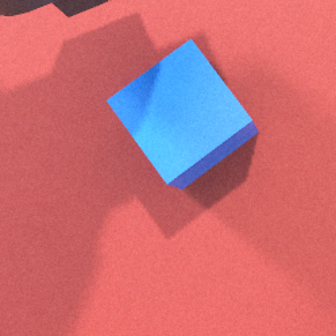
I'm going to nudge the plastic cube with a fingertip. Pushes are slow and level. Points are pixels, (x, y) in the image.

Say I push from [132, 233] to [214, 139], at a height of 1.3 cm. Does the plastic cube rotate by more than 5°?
Yes
